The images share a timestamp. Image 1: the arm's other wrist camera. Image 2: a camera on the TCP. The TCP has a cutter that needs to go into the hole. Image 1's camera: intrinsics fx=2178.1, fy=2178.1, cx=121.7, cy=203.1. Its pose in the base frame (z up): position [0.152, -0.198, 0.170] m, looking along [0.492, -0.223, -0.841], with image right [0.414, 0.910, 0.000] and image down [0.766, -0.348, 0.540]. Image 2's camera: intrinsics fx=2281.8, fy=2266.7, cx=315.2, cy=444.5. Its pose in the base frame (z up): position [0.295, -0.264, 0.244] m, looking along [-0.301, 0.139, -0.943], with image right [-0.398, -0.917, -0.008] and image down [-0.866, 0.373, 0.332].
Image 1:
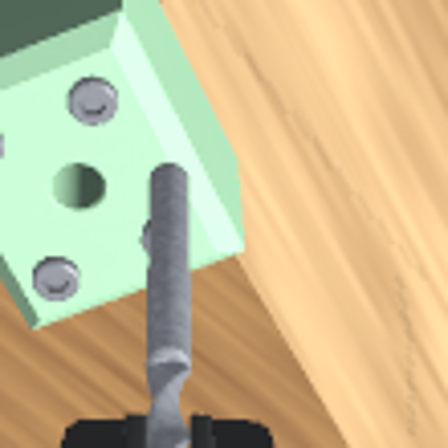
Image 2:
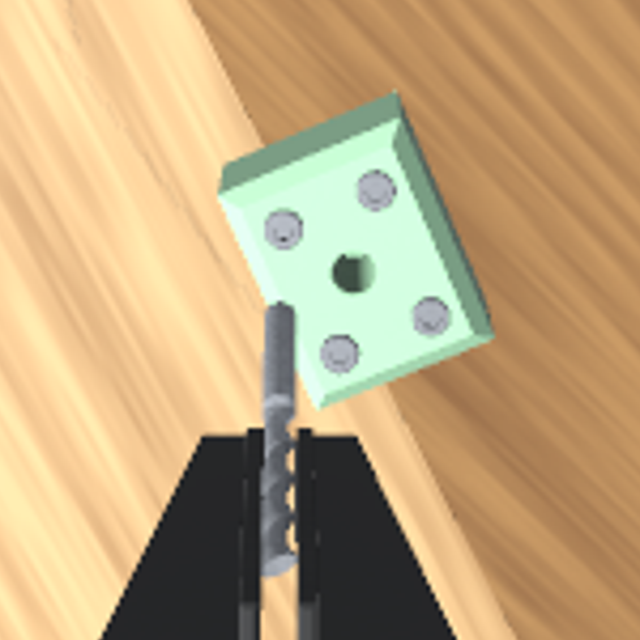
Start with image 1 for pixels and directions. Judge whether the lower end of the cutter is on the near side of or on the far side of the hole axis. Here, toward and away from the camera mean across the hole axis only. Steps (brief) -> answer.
Image 1: leading end at (169, 177), hole at (77, 188)
Image 2: leading end at (280, 315), hole at (355, 273)
Let g be the gap along the axis, d the offset away from image 1's camera, and s the offset to the right in image 1
s ≈ 7.6 mm
In image 1 it looks -1.1 mm out along the axis: 0.53 g + 0.84 d - 0.03 s = -1.1
In image 2 it looks 4.1 mm out along the axis: 0.26 g - 0.96 d - 0.05 s = 4.1
Solving: g = 4.0 mm, d = -3.6 mm
=> near side

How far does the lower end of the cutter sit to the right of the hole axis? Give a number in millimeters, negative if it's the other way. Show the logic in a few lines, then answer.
Leading end at (169, 177), hole at (77, 188)
Gap along the axis ≈ 4.1 mm
Pushed straight in, it lands at (168, 151)
Its miss has a component of 91.5 px right
Scale that way ≈ 12.1 px/mm
Offset = 91.5 / 12.1 = 7.6 mm
=> 7.6

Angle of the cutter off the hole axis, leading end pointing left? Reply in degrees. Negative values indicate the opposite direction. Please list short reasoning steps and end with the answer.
Leading end at (169, 177)
30 mm back along its center line: (168, 392)
If it were straight, that would be at (177, 408)
The difference has a component of 9.4 px left
At about 14.51 px/mm, that's 9.4 / 14.51 = 0.6 mm
Its back end leans asin(0.6 / 30) = 1° that way, so its leading end points right
=> -1

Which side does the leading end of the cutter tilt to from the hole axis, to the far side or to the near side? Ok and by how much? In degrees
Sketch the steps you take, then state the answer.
If it were straight, the cutter would be seen about 32° from end-on
It's seen about 29° from end-on
Its back end leans 32 - 29 = 3° to the near side, so its leading end points to the far side
=> far side, 3°
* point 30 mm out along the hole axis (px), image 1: (69, 412)
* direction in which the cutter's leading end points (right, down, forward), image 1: [0.02, -0.50, 0.86]
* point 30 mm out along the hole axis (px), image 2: (357, 358)
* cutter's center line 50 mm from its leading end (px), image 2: (279, 511)
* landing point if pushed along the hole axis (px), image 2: (281, 304)
